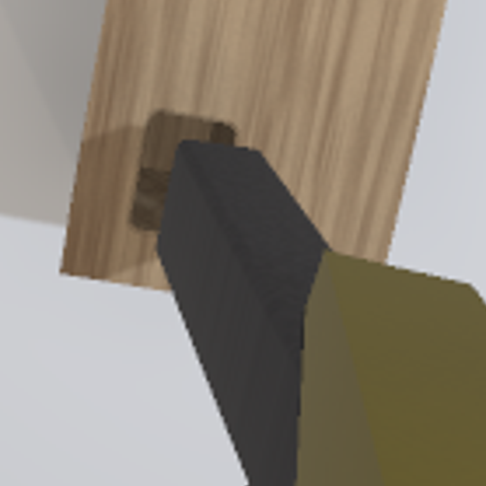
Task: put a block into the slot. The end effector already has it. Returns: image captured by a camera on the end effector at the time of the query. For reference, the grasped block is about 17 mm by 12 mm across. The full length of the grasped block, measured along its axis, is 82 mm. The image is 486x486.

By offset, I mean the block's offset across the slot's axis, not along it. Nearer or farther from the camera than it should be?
farther
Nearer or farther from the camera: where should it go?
nearer
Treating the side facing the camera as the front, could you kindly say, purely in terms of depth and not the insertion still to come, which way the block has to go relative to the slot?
Toward the front
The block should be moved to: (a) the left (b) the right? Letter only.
a
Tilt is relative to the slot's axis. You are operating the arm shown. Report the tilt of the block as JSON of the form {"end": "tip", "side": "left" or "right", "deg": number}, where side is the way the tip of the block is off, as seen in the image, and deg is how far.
{"end": "tip", "side": "left", "deg": 7}
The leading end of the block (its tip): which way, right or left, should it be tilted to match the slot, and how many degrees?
Right, 7°
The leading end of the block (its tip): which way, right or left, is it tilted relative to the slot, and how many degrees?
Left, 7°
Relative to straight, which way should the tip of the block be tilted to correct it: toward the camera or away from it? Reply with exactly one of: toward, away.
away
